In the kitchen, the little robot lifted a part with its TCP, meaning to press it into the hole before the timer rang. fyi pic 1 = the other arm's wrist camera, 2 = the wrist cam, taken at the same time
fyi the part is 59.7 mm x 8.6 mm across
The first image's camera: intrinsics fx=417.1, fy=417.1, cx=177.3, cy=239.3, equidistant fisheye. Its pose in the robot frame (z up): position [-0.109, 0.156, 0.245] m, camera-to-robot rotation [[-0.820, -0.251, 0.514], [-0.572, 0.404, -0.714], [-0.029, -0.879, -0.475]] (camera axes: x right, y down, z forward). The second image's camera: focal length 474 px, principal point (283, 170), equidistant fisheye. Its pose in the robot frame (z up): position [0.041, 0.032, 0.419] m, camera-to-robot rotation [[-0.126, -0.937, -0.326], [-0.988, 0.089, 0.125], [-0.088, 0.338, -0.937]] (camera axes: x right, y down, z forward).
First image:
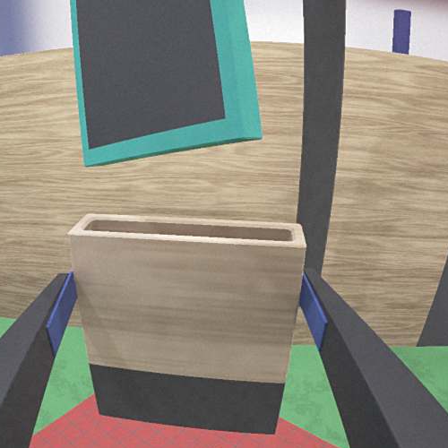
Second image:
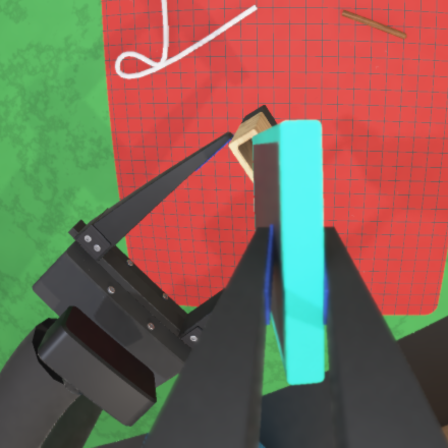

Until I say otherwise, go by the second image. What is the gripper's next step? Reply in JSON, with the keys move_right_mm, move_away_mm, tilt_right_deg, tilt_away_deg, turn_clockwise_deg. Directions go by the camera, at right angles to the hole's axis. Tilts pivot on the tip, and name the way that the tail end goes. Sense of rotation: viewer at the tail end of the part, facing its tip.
{"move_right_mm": 6.1, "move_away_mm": 3.2, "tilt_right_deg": -6, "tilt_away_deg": 16, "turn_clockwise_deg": -31}
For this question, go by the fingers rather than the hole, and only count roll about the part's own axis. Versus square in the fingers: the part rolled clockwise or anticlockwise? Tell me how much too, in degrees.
1° anticlockwise
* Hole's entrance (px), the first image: (185, 227)
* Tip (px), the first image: (159, 154)
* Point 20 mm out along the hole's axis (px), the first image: (184, 159)
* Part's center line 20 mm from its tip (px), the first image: (151, 81)
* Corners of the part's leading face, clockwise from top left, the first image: (82, 167), (244, 138), (264, 139), (104, 165)
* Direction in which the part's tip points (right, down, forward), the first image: [0.11, 0.98, 0.14]
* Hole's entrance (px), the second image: (276, 190)
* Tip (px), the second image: (262, 198)
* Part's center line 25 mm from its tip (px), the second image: (267, 204)
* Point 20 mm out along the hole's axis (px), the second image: (274, 204)
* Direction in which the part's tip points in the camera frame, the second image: [-0.11, -0.05, 0.99]
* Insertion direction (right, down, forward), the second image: [0.03, -0.30, 0.95]
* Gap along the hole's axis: 22 mm
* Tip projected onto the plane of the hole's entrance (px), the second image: (265, 183)
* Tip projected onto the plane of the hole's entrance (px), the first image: (162, 230)
